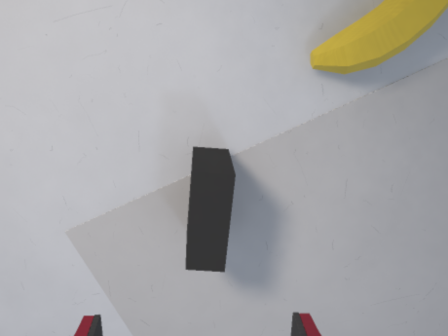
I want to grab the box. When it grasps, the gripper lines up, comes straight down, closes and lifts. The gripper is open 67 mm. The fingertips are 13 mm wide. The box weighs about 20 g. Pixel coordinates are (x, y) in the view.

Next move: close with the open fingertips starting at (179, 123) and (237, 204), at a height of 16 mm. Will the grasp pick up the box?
No
